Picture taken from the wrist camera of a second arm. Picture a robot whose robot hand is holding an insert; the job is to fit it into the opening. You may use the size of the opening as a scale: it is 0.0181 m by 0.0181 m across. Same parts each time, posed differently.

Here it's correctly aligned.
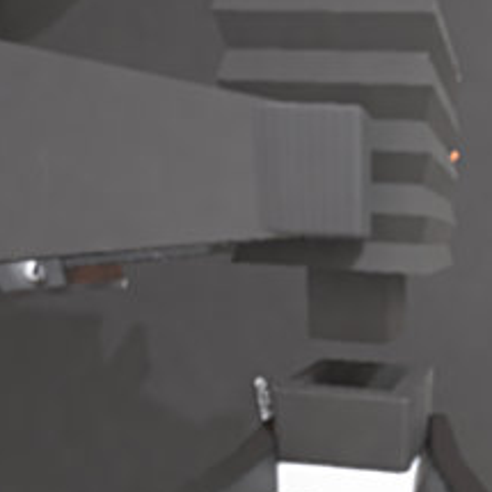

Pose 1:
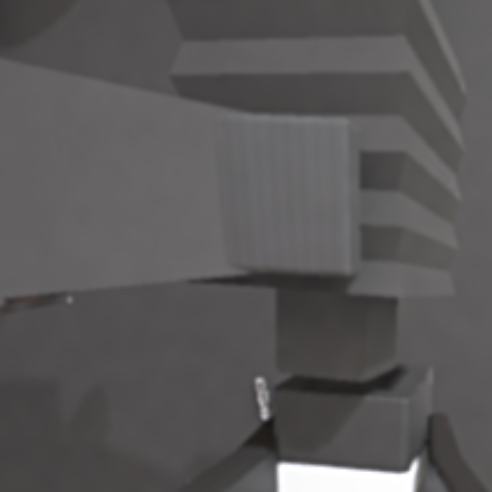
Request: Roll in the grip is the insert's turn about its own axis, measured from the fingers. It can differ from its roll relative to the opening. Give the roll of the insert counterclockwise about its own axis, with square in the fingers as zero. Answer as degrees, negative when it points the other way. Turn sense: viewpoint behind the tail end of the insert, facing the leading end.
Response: -9.0
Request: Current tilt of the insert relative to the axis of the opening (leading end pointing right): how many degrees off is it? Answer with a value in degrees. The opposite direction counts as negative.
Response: -1.6
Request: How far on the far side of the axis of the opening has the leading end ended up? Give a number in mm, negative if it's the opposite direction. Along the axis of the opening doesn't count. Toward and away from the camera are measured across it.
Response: -16
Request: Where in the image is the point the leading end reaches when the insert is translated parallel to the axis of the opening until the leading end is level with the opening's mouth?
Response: (340, 398)
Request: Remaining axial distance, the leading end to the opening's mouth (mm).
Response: 5 mm

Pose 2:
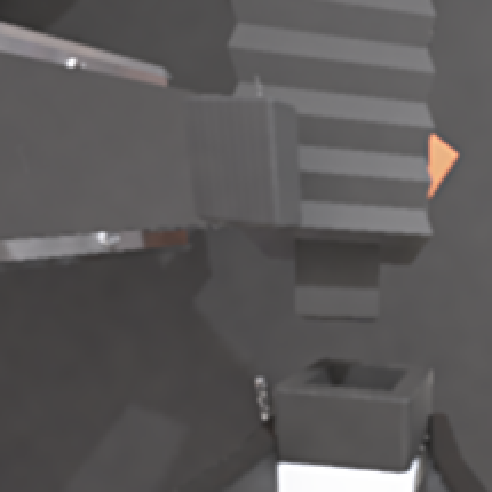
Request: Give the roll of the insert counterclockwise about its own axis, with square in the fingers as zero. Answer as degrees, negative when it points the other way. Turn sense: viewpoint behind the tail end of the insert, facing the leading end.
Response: 30.4
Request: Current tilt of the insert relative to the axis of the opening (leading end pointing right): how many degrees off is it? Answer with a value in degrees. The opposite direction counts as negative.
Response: -0.6
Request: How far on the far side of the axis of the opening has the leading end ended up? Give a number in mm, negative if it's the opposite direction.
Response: 3
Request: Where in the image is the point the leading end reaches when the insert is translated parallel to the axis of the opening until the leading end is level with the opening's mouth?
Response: (340, 373)
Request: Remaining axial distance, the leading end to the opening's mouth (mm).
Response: 12 mm

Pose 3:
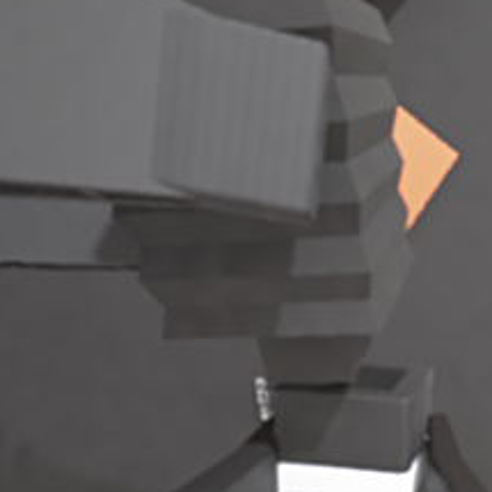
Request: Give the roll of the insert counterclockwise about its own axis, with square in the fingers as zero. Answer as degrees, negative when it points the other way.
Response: -15.8
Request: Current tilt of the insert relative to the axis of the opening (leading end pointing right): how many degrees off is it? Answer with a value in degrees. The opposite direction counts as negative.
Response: 9.4
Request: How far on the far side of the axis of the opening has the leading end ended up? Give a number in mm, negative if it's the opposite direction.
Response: -8
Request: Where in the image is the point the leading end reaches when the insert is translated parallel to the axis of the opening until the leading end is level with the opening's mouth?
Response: (325, 387)
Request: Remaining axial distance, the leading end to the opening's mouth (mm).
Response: 5 mm

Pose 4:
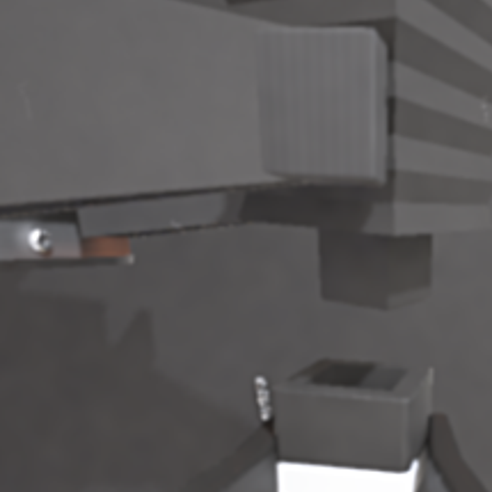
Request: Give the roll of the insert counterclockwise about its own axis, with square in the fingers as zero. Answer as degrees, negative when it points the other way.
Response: -20.2
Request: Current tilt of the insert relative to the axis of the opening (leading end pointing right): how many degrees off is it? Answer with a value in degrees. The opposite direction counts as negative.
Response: 0.8
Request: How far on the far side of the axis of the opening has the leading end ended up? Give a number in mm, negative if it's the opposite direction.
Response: -1
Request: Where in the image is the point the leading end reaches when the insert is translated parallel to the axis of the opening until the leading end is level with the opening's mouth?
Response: (377, 377)
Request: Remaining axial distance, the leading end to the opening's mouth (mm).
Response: 16 mm

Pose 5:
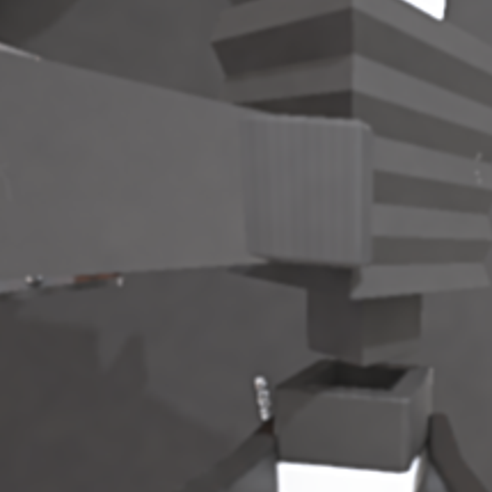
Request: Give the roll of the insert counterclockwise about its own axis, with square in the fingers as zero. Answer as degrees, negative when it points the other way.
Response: -30.6
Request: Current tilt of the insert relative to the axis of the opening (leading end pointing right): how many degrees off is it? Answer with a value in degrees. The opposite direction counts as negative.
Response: -0.9
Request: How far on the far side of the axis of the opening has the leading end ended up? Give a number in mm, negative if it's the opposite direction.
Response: -4
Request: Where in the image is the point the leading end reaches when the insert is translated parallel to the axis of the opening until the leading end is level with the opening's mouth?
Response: (364, 381)
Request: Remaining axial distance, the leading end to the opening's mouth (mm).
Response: 6 mm
